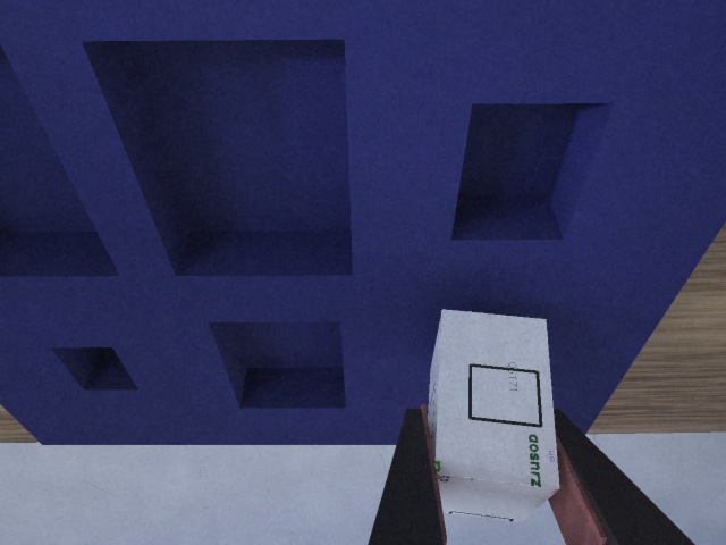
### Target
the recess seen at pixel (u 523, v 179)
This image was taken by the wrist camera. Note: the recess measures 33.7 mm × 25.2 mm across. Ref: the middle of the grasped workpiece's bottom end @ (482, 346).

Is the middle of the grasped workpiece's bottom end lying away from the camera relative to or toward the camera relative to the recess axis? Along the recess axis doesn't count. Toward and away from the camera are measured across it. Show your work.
Leading end at (482, 346), recess at (523, 179)
Gap along the axis ≈ 8.2 mm
Pushed straight in, it lands at (477, 320)
Its miss has a component of 125.5 px away from the camera
Scale that way ≈ 2.88 px/mm
Offset = 125.5 / 2.88 = 43.6 mm
So: away

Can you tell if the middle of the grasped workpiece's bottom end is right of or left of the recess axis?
left

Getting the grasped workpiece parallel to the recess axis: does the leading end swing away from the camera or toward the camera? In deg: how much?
away, 5°
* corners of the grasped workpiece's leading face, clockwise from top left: (442, 308), (546, 318), (515, 377), (430, 368)
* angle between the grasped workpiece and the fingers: 33°
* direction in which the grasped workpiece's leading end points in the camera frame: [0.12, -0.81, 0.57]
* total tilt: 10°
